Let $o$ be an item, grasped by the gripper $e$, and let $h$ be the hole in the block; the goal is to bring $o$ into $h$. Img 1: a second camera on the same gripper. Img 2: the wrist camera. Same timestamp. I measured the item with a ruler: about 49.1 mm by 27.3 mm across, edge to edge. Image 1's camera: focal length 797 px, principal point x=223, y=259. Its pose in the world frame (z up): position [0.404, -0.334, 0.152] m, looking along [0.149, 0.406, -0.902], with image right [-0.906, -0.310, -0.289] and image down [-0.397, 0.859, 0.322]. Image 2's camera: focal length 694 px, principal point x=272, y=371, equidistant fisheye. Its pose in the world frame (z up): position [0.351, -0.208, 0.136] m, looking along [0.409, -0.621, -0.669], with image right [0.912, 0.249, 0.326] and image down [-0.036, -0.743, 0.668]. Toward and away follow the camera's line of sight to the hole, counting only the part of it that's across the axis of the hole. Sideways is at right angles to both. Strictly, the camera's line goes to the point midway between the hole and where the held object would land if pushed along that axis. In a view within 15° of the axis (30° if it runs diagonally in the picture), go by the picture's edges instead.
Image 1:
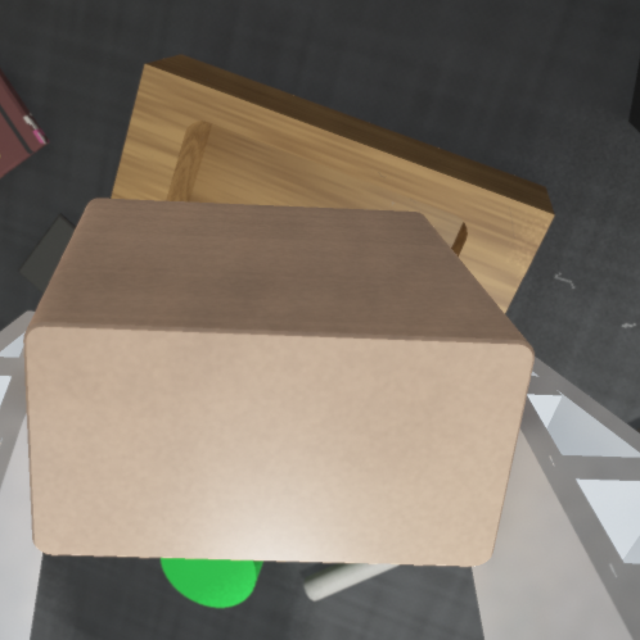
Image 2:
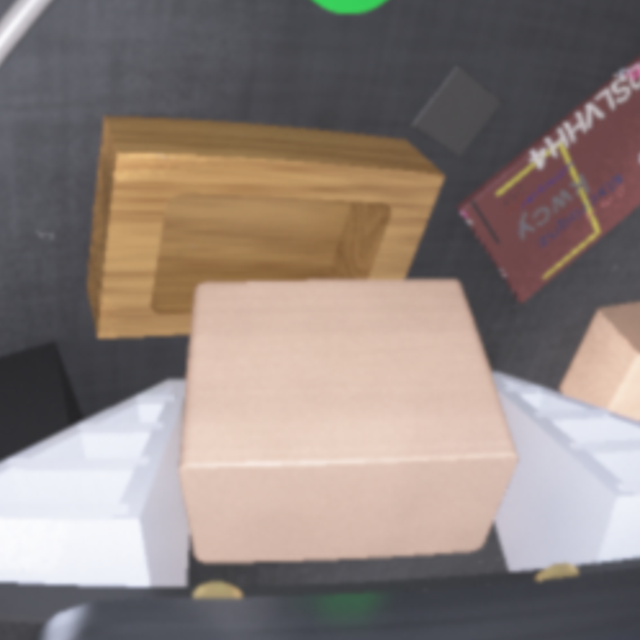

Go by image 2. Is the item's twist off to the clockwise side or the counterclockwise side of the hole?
counterclockwise

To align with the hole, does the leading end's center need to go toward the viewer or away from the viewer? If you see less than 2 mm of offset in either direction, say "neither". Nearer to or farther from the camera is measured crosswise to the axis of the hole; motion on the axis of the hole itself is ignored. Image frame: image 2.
neither

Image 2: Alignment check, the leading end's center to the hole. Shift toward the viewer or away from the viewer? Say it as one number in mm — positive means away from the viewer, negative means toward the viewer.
-2

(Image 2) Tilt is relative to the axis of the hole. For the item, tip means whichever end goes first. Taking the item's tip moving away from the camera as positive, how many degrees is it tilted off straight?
8°

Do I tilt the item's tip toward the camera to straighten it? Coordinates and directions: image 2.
Yes.
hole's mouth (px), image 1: x=299, y=244
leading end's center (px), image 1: x=252, y=291
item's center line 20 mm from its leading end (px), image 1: x=260, y=354
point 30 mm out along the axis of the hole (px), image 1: x=257, y=307
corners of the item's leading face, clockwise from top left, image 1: x=85, y=196, x=428, y=211, x=404, y=378, x=88, y=366
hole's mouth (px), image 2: x=273, y=257
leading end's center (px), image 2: x=327, y=335
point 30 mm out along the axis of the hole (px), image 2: x=325, y=345
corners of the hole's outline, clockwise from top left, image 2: x=167, y=193, x=395, y=203, x=356, y=309, x=148, y=315
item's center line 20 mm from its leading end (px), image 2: x=336, y=412
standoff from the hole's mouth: 27 mm
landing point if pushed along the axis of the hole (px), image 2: x=280, y=259
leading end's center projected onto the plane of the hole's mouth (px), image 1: x=290, y=238
